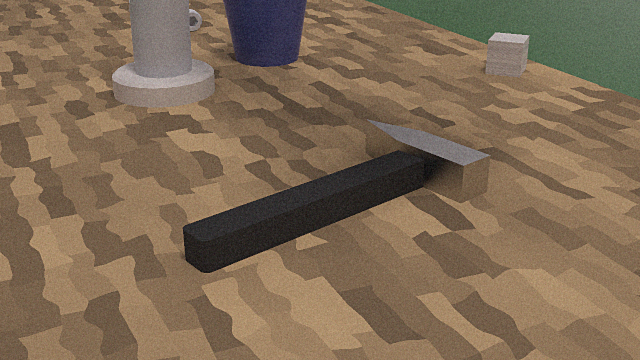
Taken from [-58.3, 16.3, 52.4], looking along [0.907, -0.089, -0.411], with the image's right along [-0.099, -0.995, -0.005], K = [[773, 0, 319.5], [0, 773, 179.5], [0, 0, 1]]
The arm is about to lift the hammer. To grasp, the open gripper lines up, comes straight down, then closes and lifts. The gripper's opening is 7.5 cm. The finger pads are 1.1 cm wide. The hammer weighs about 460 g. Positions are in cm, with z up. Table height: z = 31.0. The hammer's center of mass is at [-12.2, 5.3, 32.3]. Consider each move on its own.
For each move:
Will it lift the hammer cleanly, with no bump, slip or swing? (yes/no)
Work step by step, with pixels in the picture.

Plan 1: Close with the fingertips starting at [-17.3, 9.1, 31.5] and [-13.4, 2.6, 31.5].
Open fingertips: [373, 211] and [460, 180]
Their height above the table: 0.5 cm
Way in: a finger hits the hammer at [461, 147].
Answer: no

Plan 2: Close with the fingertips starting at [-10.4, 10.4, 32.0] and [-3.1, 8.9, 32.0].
Open fingertips: [337, 160] and [346, 122]
Their height above the table: 1.0 cm
Way in: clear.
Between the pads: nothing. They close 1.2 cm to the side of it.
Answer: no

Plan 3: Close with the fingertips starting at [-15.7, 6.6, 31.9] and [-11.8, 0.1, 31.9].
Open fingertips: [409, 193] and [491, 164]
Their height above the table: 0.9 cm
Way in: clear.
The fingers overlap it by 1.7 cm from their tips.
Width at the pads: 2.5 cm
Once gripped, the pads press on it head-on.
Weight: about 460 g
Center of mass: [417, 164], 2.6 cm horizontally from the middle of where it's gripped
The pads can hold that.
Answer: yes

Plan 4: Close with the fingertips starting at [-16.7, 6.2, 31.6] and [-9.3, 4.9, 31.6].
Open fingertips: [417, 203] and [414, 156]
Their height above the table: 0.6 cm
Way in: a finger hits the hammer at [407, 128].
Answer: no
